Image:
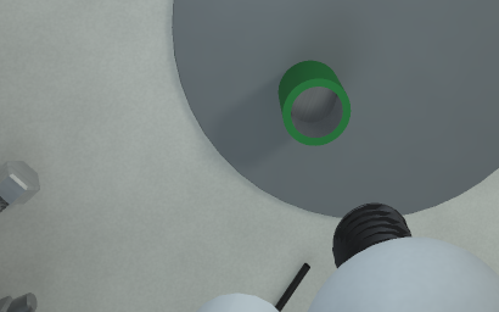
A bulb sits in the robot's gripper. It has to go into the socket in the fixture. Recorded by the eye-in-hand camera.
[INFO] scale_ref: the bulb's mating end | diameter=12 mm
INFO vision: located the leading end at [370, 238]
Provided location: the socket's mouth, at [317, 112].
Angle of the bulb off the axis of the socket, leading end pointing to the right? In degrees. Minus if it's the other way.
1
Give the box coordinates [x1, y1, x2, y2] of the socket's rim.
[290, 86, 342, 137]
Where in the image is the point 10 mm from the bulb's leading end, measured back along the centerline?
[383, 277]
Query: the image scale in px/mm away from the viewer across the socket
3.9
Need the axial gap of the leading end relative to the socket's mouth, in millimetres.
64
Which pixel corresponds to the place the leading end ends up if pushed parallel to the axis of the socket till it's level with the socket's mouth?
[320, 111]
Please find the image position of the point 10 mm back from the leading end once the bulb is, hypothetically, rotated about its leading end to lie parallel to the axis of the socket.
[383, 273]
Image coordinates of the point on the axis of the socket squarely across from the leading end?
[364, 240]
